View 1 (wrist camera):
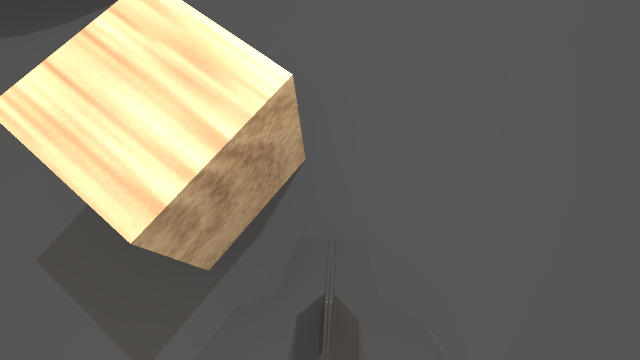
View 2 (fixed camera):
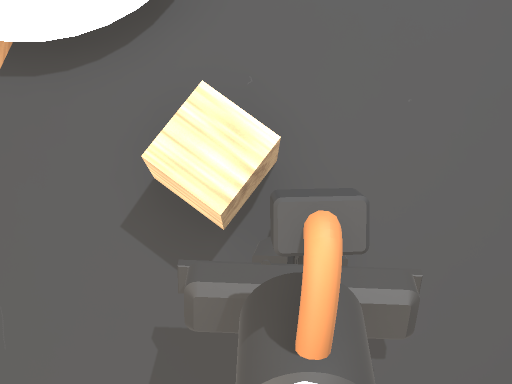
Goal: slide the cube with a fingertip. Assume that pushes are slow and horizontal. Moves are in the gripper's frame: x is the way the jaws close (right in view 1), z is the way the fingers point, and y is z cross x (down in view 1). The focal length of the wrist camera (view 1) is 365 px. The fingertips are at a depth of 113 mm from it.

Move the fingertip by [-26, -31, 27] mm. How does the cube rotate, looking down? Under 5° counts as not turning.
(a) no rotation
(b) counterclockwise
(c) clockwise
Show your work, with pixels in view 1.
The push goes from [330, 266] to [263, 141].
In view 1, it goes mostly up.
The center of mass is at [181, 139]. Projected to the push's height, it's at [199, 160].
The push's line passes right of the center of mass.
Pushing up, right of the center of mass, turns it counterclockwise.
Answer: b
